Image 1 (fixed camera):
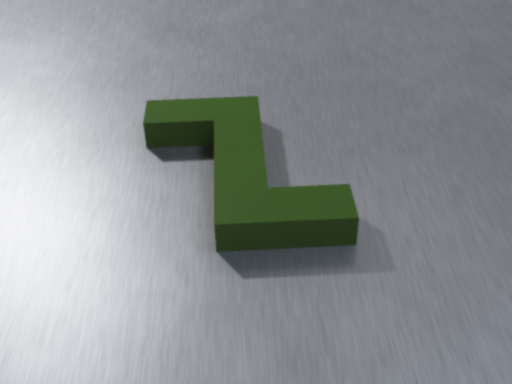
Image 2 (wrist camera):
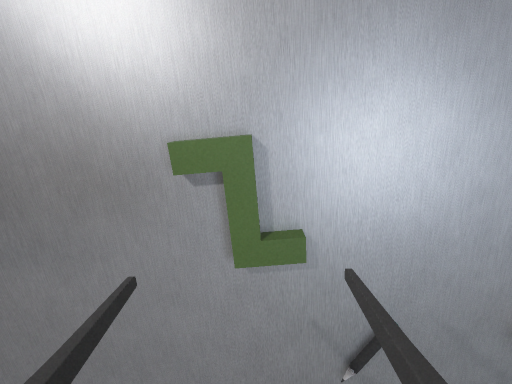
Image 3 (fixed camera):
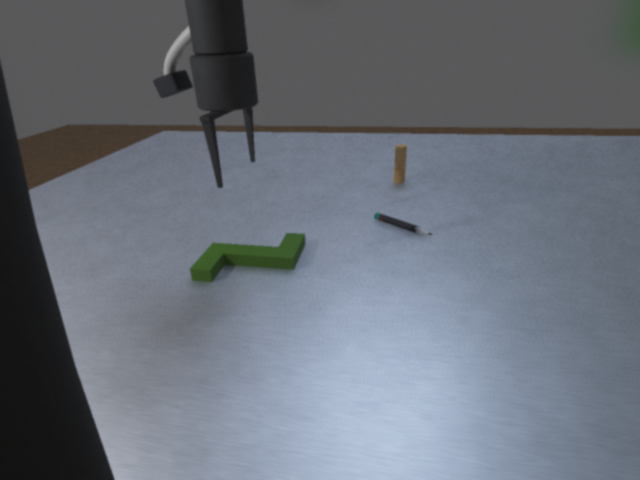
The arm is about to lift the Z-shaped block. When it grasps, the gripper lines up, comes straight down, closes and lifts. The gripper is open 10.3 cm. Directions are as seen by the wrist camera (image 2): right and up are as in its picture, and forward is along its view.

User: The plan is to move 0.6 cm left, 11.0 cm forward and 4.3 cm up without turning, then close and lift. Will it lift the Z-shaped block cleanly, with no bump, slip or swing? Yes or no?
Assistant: Yes

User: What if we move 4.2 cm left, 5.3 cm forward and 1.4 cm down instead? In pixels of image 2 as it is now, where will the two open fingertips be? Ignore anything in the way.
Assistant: [116, 271] and [258, 266]

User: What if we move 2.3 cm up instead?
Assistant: [136, 234] and [344, 226]
